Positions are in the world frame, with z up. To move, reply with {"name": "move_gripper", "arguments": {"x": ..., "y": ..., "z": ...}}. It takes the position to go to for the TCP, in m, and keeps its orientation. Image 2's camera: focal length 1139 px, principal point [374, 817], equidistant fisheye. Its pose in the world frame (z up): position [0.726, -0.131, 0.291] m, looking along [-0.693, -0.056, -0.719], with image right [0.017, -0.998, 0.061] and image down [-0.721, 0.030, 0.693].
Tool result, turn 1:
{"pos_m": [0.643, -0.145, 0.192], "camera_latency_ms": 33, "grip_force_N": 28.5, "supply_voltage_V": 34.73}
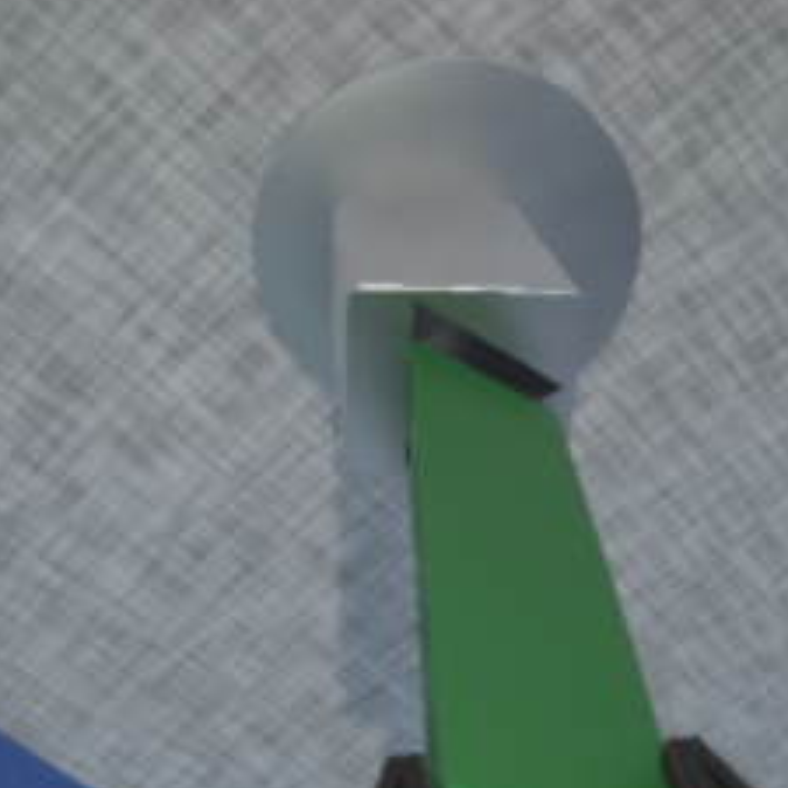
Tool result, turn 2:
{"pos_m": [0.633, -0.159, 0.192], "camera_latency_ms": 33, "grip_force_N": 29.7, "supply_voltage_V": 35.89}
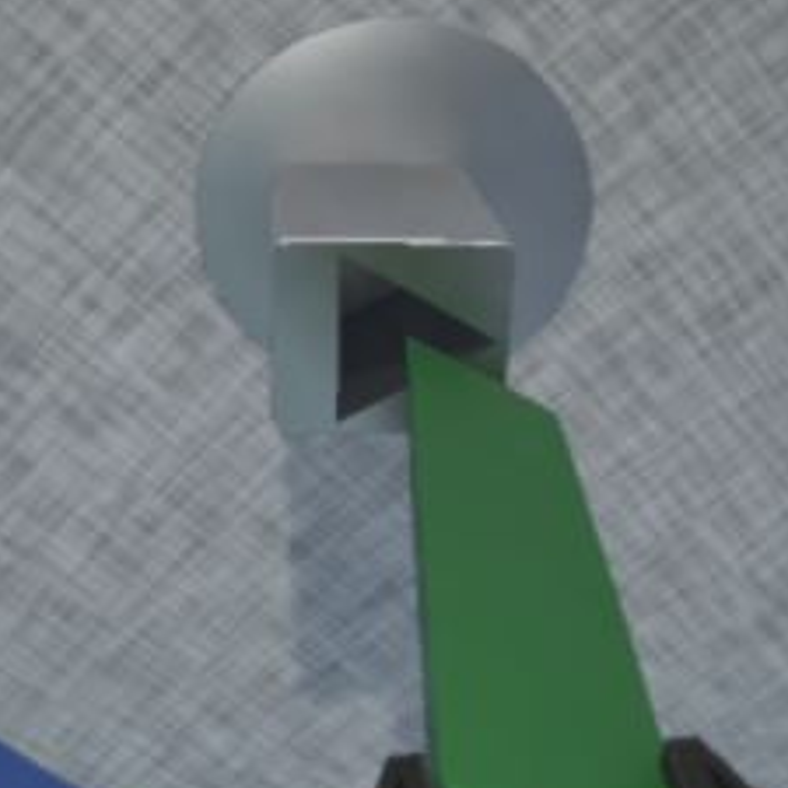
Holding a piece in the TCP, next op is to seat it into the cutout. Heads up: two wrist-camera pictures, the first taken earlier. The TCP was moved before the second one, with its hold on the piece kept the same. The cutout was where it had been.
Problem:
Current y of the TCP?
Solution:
-0.159 m
